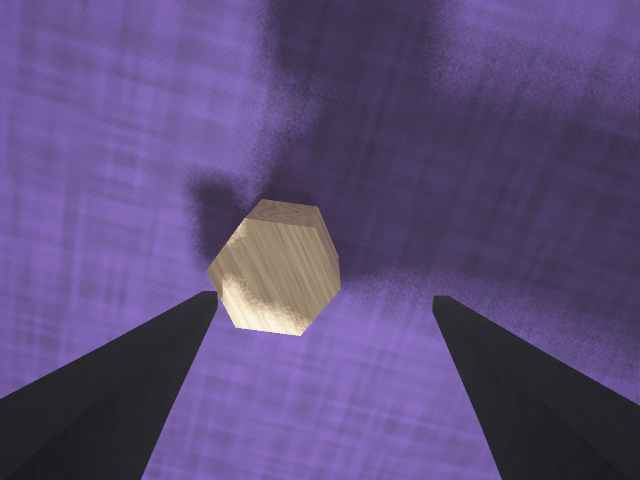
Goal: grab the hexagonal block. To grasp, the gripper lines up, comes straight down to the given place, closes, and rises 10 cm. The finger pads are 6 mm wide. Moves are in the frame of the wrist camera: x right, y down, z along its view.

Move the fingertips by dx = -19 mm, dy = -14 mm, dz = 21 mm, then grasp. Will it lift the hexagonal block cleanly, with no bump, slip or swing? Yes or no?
Yes
